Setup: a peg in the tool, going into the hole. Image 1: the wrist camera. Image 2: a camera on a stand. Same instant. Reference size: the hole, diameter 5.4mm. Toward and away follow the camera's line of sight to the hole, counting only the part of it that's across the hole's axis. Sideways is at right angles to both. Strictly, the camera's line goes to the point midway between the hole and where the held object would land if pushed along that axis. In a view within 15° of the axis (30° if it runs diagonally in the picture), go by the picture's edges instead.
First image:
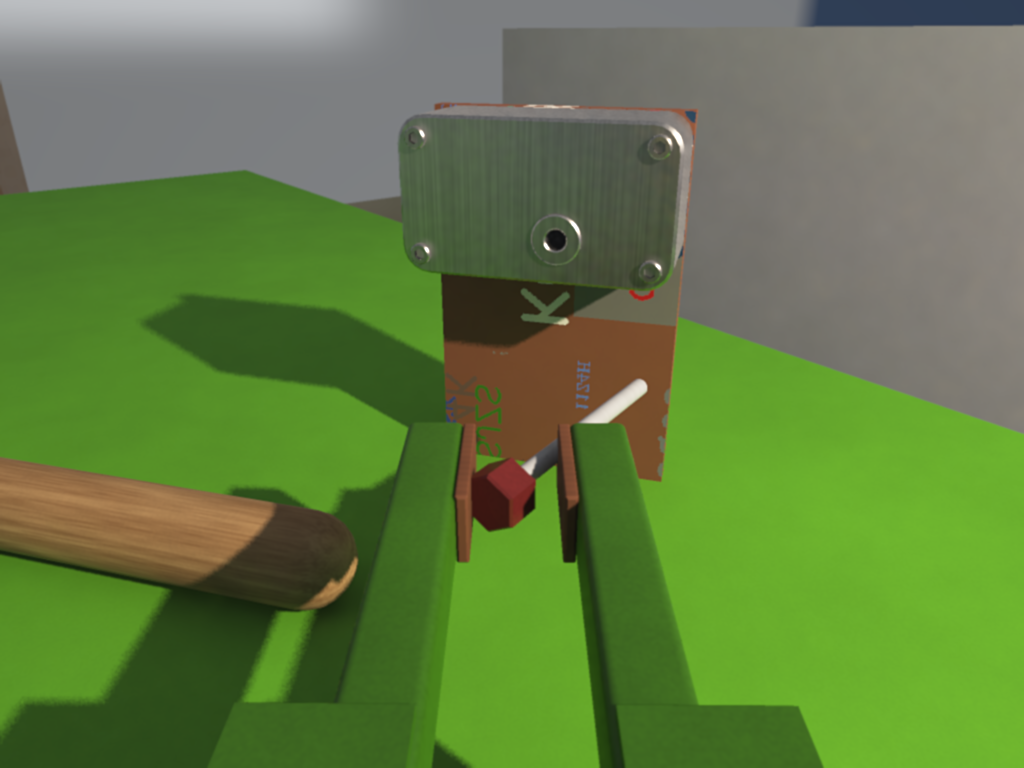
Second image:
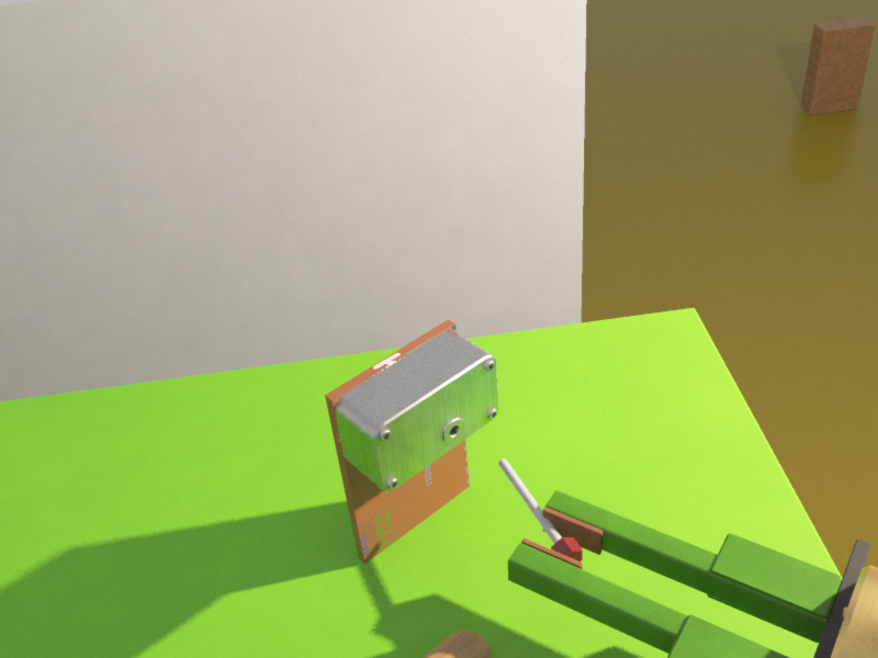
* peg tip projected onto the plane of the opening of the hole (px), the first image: (641, 379)

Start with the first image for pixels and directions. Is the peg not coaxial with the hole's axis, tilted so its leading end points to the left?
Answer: no
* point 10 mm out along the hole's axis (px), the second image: (469, 442)
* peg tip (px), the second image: (502, 462)
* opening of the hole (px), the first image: (555, 240)
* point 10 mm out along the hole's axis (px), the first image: (545, 250)
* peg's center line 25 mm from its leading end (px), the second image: (526, 496)
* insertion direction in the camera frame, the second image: [-0.66, -0.42, 0.62]

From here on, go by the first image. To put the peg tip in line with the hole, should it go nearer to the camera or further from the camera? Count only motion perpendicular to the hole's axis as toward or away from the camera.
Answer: nearer
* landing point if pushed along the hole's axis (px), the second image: (495, 457)
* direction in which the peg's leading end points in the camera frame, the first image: [0.56, -0.34, 0.75]
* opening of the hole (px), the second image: (454, 431)
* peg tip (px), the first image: (639, 386)
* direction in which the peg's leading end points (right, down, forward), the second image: [-0.40, -0.54, 0.74]
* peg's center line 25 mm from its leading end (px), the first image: (591, 423)
